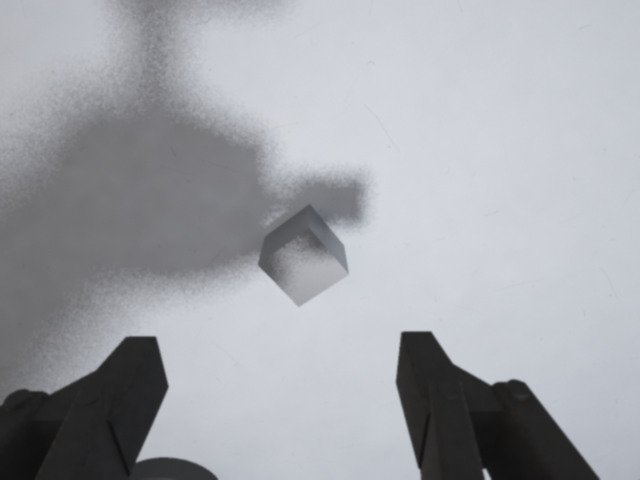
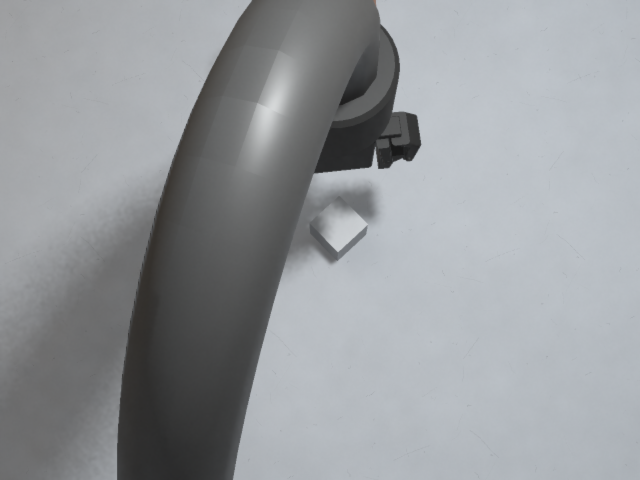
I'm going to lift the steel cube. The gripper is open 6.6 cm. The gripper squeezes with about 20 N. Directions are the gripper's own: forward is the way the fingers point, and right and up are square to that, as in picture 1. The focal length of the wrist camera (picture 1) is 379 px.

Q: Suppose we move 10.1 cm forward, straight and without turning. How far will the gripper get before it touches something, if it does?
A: All the way

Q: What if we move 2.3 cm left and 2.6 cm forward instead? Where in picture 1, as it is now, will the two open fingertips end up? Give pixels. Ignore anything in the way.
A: (123, 307) and (316, 304)

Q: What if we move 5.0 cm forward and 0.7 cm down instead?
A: (209, 285) and (371, 282)

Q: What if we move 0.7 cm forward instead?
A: (171, 346) and (393, 342)

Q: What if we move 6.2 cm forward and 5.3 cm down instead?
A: (228, 353) and (363, 350)

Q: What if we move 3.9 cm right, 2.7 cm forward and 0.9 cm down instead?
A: (305, 323) and (489, 320)

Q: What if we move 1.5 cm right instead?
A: (218, 362) and (452, 357)

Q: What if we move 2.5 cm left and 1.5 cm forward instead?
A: (99, 329) and (308, 325)
